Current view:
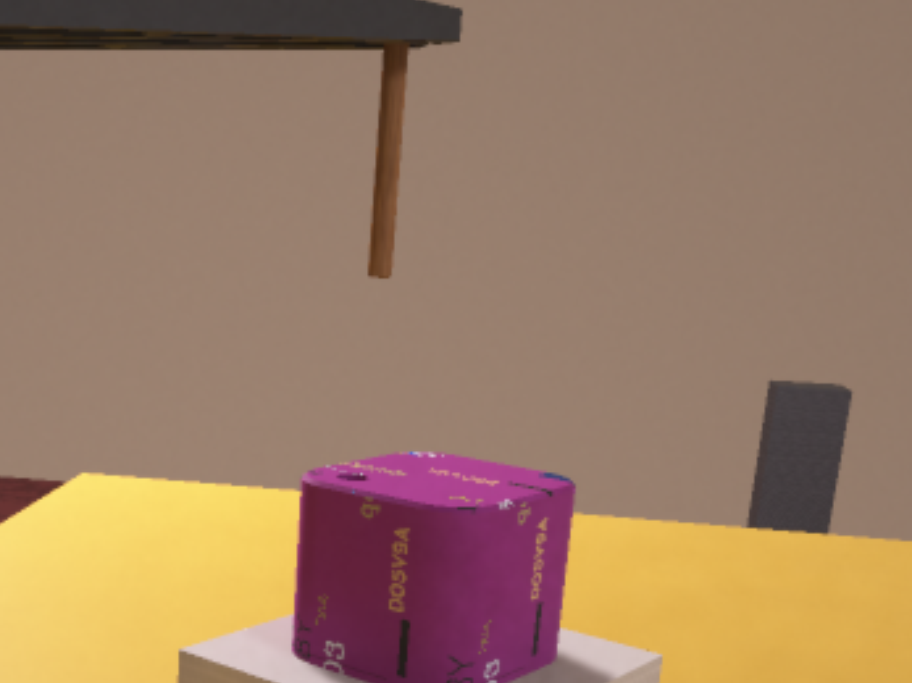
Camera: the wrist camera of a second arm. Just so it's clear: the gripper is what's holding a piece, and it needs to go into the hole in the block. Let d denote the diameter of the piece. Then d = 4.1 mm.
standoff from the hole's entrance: 34.6 mm
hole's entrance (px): (352, 477)
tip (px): (379, 277)
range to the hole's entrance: 23.9 cm
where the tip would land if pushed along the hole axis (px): (365, 476)
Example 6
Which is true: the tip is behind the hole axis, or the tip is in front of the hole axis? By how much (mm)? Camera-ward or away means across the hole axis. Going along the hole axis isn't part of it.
Hard to tell from this view: probably between 8.0 mm in front and 3.0 mm behind. A closer look or another angle would help.
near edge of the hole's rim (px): (352, 480)
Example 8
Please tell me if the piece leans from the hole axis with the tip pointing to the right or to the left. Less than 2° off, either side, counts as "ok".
ok
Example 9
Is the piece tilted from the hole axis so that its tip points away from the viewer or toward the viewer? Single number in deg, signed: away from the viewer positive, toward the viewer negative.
1
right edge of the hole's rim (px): (369, 478)
